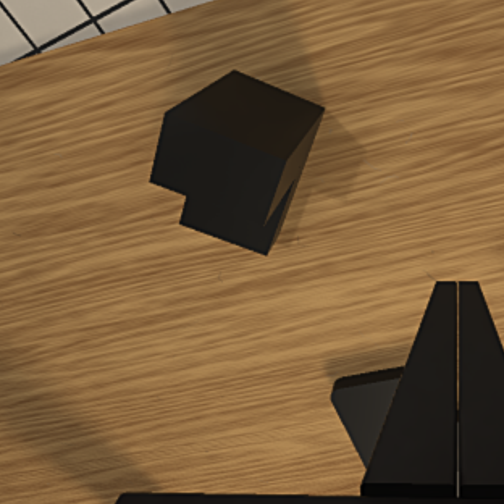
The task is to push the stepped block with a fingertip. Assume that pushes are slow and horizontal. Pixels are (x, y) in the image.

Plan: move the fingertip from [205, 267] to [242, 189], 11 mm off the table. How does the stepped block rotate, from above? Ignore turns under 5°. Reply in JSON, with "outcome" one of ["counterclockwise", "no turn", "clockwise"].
{"outcome": "no turn"}
